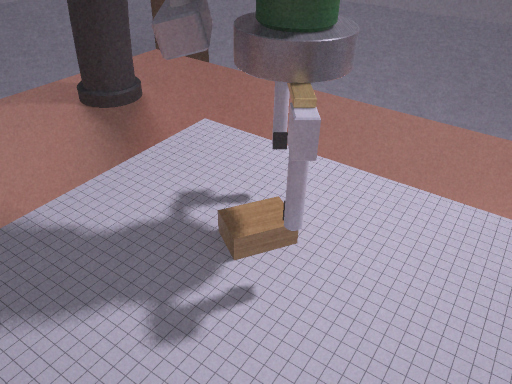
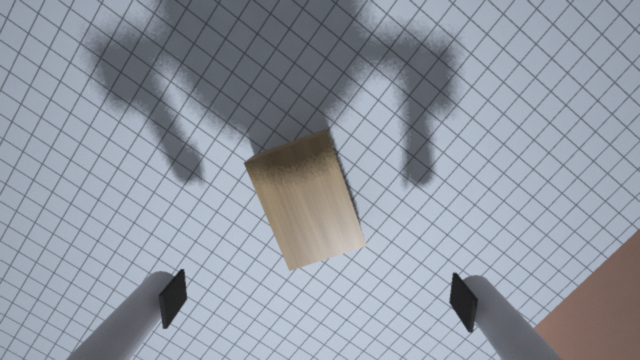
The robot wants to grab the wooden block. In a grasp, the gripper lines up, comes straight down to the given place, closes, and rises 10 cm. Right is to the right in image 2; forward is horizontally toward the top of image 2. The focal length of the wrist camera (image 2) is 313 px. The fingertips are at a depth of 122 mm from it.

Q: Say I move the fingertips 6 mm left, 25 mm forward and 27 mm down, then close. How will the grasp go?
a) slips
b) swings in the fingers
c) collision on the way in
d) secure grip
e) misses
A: e
